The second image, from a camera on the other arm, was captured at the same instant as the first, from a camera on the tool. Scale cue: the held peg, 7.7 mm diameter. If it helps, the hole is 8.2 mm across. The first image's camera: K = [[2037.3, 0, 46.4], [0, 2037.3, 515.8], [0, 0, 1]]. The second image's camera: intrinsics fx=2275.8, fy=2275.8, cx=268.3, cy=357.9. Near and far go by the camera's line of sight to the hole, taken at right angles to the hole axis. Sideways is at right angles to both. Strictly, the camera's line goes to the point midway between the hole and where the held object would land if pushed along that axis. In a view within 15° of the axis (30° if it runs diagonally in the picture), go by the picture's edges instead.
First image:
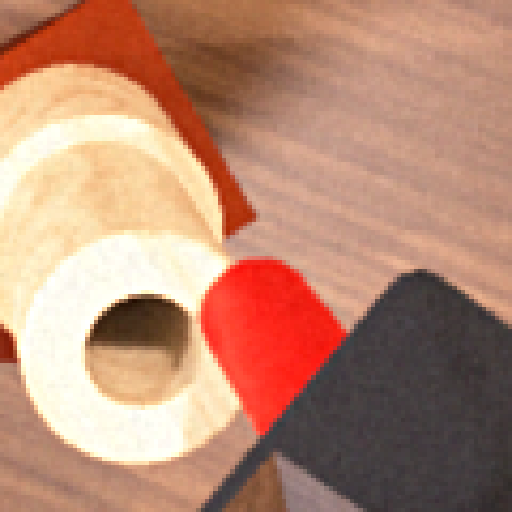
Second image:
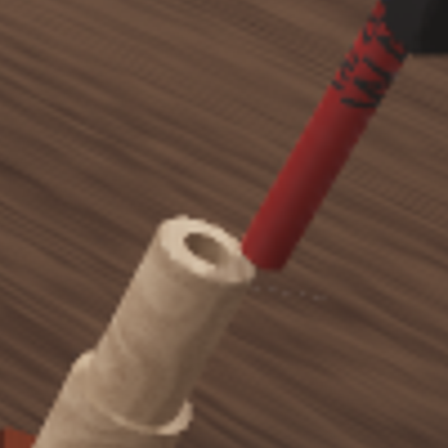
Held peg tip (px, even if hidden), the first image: (254, 311)
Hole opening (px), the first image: (143, 351)
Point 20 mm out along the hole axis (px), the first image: (186, 455)
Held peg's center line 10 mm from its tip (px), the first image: (286, 357)
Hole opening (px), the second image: (208, 249)
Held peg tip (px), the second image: (260, 257)
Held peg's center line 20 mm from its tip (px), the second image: (319, 155)
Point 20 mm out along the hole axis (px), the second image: (264, 144)
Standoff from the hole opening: 2.1 mm
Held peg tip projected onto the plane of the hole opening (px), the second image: (254, 268)
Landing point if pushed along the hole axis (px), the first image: (249, 302)
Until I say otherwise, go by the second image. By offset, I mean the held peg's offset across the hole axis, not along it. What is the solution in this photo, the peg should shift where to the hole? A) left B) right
A
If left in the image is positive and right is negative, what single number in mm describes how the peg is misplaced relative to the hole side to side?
-7.6 mm
